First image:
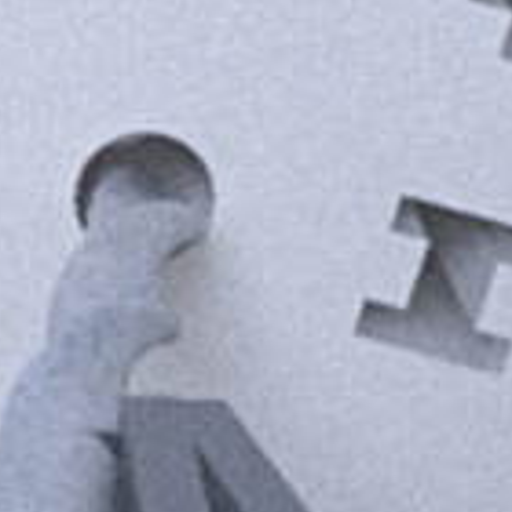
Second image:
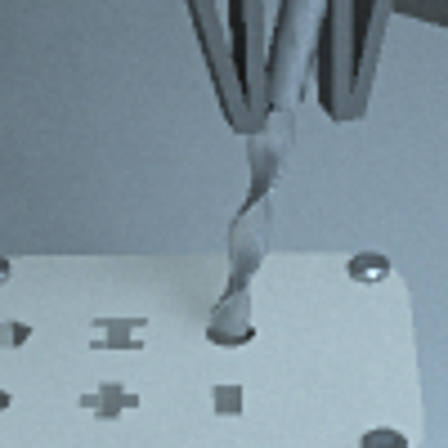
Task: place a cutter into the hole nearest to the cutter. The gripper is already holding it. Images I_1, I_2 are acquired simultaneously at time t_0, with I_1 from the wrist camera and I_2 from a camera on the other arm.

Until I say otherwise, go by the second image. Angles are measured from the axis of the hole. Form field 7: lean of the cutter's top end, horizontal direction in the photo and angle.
Right, 12°
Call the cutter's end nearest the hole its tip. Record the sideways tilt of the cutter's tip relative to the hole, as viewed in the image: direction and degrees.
Left, 12°
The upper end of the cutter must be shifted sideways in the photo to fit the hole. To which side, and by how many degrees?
Left, 12°
